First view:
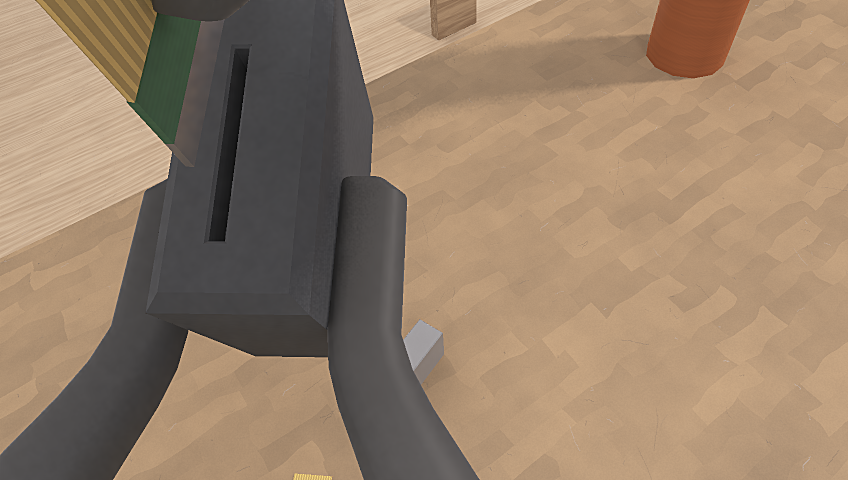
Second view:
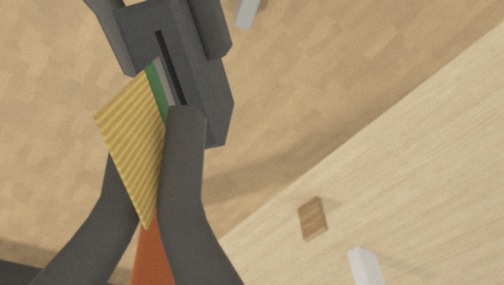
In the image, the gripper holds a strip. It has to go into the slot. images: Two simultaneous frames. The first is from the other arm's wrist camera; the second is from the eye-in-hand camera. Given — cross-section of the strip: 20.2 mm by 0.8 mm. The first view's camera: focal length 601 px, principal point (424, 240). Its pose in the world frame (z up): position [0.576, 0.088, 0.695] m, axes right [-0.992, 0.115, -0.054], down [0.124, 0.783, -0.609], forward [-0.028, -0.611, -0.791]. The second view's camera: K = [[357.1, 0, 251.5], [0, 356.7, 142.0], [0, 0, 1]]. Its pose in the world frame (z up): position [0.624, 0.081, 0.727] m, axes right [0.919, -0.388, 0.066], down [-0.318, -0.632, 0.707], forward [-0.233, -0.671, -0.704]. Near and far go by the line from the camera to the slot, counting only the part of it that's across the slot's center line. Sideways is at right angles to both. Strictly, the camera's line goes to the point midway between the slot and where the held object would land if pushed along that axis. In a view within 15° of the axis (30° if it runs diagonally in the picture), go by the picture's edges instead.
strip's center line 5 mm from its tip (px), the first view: (188, 28)

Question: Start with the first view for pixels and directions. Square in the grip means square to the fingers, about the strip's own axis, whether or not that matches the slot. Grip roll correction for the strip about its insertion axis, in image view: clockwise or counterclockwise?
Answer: clockwise

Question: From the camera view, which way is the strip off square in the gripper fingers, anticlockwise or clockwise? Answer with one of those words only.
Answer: anticlockwise
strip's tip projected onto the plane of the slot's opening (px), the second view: (178, 91)
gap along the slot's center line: 6 mm
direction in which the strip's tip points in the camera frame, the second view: [0.04, -0.47, 0.88]
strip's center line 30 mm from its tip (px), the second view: (125, 172)
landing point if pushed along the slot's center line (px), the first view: (234, 101)
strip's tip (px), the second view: (172, 100)
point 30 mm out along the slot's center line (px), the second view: (129, 127)
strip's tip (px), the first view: (210, 65)

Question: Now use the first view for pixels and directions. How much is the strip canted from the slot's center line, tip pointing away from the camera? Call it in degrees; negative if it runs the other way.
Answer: -0.8
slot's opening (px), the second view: (173, 75)

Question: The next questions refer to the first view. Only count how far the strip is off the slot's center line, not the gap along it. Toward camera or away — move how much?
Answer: 3 mm toward the camera.

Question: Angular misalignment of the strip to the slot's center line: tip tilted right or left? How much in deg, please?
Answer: left, 1.3°

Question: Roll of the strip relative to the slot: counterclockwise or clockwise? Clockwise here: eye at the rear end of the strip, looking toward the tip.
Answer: clockwise

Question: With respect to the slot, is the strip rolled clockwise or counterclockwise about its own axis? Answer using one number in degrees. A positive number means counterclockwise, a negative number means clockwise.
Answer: -2.1
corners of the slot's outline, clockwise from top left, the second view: (153, 32), (160, 30), (190, 115), (184, 116)
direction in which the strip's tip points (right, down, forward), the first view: [0.04, 0.33, 0.94]
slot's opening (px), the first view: (229, 138)

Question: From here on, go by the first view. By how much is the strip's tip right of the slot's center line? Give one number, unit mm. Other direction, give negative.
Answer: 3

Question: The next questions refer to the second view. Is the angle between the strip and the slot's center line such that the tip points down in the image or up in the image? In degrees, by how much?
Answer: up, 1.5°

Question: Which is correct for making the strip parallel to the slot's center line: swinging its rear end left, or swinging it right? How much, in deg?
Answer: right, 0.2°
